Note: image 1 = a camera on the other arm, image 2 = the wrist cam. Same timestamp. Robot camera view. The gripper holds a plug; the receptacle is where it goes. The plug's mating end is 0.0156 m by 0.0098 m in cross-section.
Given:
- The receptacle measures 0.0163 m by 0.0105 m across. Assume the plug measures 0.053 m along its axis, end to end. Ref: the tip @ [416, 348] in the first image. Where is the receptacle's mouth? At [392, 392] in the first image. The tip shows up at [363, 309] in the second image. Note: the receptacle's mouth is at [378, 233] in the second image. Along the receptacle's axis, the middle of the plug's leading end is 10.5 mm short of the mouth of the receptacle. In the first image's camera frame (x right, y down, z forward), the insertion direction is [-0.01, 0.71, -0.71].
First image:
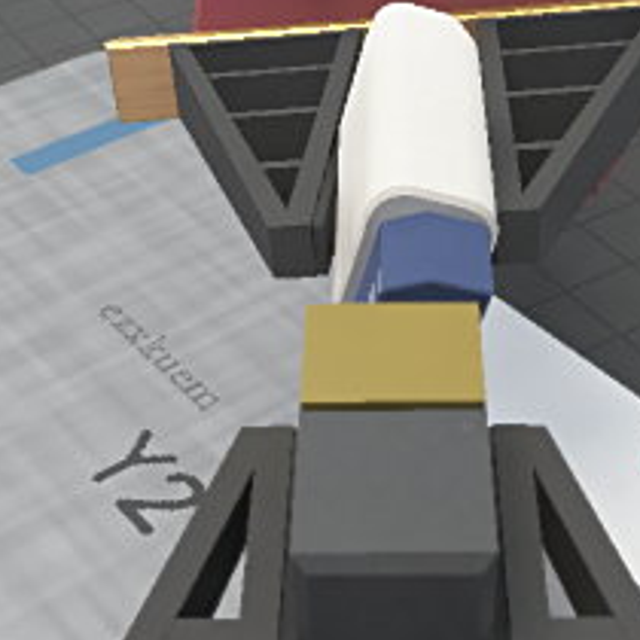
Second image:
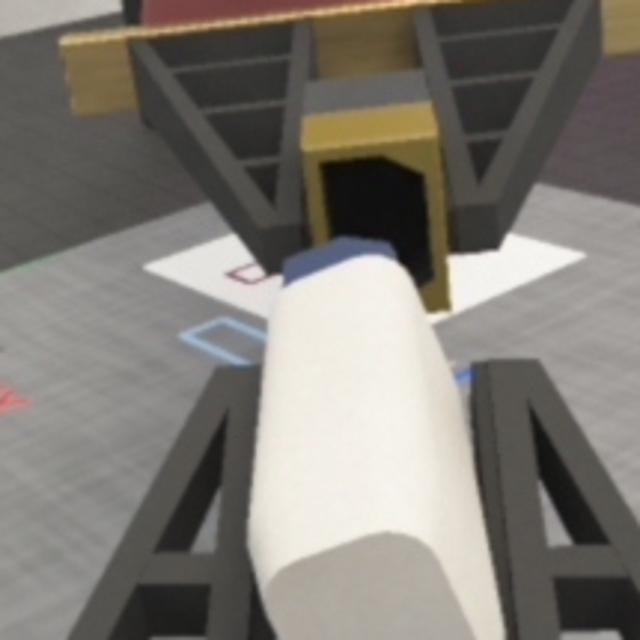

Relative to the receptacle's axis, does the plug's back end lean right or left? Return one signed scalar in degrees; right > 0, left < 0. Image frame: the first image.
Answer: -0.3

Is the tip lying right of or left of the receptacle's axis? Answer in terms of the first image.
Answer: Right

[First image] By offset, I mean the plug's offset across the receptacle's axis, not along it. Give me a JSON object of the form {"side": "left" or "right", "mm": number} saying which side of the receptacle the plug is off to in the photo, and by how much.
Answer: {"side": "right", "mm": 2}

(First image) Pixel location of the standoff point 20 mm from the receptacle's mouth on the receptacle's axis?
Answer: [391, 254]

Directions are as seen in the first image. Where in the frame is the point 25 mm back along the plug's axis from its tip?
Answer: [411, 199]

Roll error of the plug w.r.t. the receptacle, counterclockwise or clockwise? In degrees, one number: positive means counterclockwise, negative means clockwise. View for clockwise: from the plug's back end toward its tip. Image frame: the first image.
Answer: 16.5

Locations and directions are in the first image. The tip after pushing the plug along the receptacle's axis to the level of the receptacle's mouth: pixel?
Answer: [418, 425]

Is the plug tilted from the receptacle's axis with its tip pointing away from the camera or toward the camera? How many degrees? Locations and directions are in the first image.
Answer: 0.5° toward

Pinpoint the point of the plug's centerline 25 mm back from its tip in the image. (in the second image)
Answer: [370, 432]

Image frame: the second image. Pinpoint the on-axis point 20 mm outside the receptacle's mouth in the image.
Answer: [384, 309]

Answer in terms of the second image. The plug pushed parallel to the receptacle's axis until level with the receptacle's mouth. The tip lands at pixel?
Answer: [361, 269]

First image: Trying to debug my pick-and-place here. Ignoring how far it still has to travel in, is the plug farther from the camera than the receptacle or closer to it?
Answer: Farther
